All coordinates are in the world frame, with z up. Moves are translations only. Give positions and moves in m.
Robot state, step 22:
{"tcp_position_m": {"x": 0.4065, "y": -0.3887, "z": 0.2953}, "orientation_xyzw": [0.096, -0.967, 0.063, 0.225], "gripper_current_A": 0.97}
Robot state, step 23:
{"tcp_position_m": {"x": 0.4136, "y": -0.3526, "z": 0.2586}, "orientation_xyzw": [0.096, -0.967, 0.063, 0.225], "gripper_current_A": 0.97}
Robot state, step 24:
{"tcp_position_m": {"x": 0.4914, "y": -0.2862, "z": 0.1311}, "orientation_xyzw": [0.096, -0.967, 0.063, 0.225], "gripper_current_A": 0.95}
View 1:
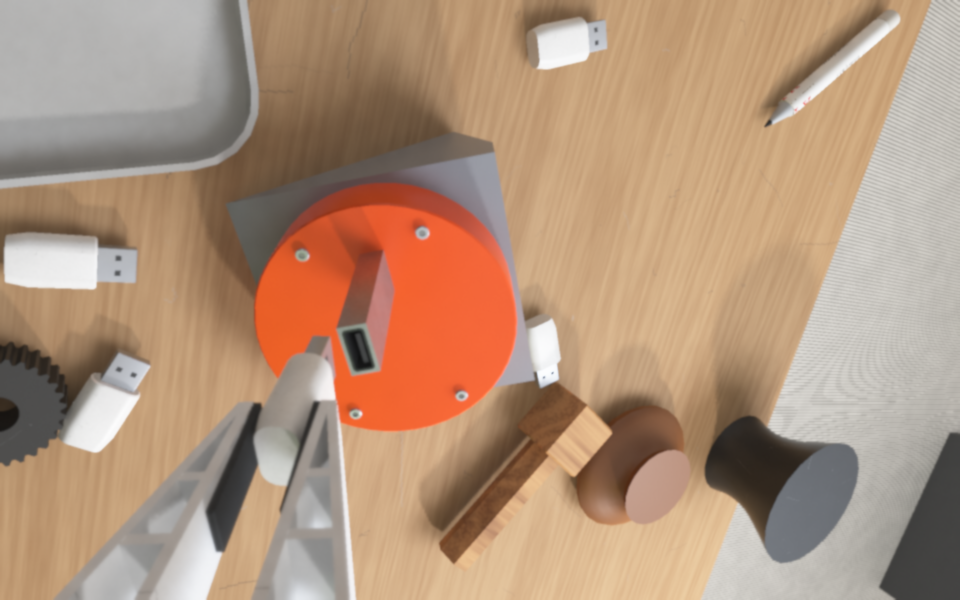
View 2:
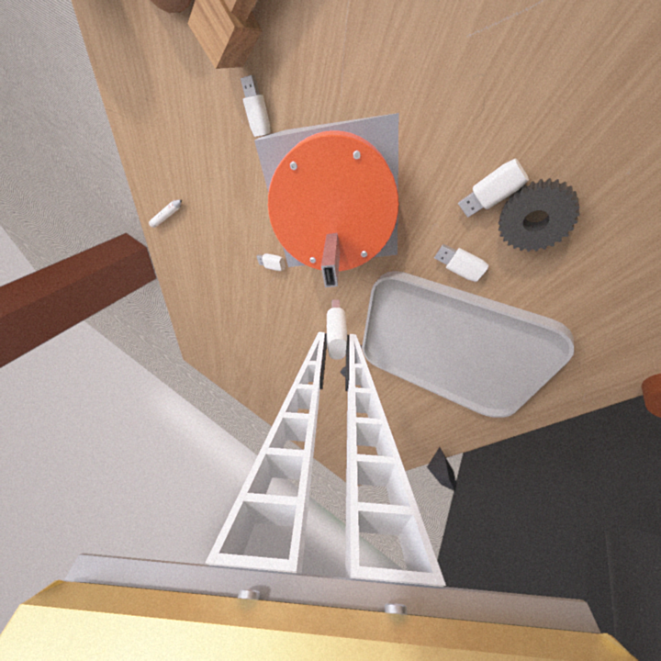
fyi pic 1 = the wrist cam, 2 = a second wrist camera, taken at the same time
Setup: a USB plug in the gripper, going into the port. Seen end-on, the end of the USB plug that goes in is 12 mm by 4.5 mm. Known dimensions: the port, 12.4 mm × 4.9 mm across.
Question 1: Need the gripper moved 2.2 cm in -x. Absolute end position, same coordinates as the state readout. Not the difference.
{"x": 0.4694, "y": -0.2862, "z": 0.1311}
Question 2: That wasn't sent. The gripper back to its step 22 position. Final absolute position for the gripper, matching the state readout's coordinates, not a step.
{"x": 0.4065, "y": -0.3887, "z": 0.2953}
